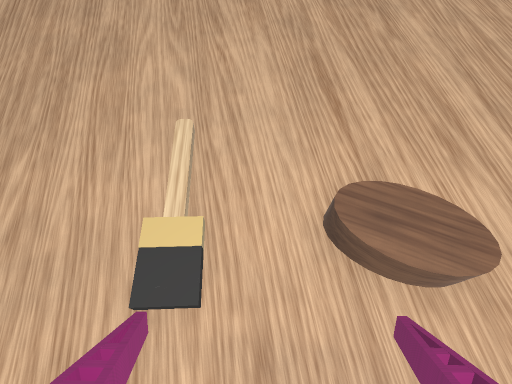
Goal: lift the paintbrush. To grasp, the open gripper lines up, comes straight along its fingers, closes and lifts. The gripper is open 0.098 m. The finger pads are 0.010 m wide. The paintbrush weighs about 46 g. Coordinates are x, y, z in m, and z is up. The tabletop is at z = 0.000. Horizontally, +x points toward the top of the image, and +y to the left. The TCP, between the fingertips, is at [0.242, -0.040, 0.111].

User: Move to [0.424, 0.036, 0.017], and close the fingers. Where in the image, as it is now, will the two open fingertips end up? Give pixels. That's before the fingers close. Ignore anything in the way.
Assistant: [133, 129] and [232, 132]

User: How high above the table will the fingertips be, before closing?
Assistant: 0.017 m

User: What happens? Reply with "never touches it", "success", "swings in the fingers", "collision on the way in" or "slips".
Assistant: never touches it
